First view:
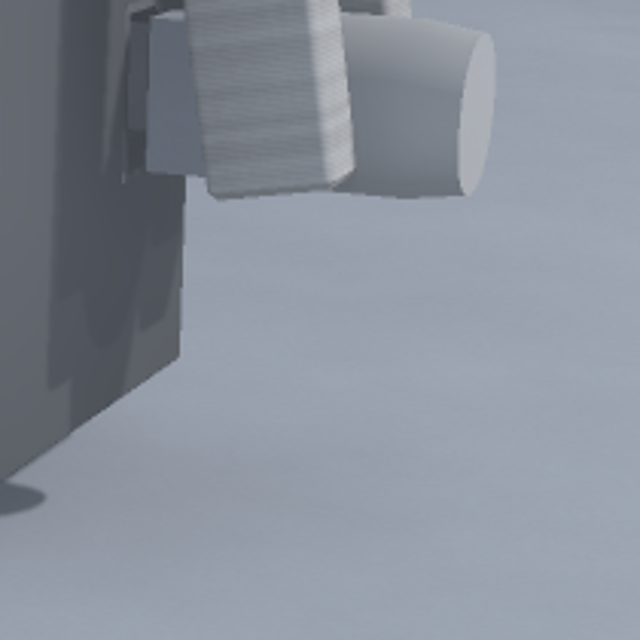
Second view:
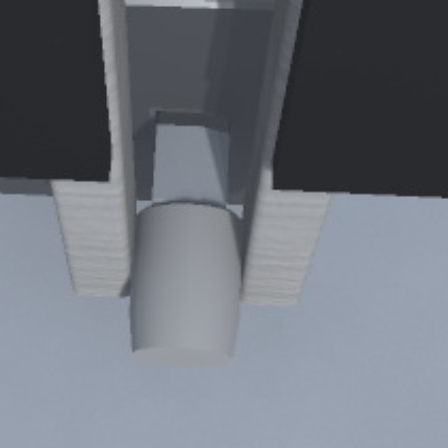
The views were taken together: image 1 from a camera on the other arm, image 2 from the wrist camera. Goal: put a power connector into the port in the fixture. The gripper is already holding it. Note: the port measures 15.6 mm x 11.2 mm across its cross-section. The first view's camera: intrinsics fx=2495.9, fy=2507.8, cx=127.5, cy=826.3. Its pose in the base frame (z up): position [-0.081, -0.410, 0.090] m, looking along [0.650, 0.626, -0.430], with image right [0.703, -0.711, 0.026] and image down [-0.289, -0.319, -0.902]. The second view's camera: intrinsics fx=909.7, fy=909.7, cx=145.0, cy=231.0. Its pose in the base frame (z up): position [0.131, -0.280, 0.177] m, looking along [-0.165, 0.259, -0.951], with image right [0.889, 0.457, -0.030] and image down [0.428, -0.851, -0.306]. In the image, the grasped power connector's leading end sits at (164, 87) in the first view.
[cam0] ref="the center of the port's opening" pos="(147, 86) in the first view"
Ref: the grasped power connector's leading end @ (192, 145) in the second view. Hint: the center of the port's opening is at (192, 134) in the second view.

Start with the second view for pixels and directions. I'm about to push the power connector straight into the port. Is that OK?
Yes. It's lined up and straight, so slide it straight in.
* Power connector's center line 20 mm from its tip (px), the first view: (352, 104)
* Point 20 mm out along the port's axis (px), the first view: (334, 103)
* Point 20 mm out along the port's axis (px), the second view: (186, 259)
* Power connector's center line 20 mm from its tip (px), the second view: (186, 271)
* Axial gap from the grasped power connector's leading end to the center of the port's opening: 1.8 mm
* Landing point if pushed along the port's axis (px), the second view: (192, 134)
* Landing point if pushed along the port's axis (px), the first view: (147, 86)
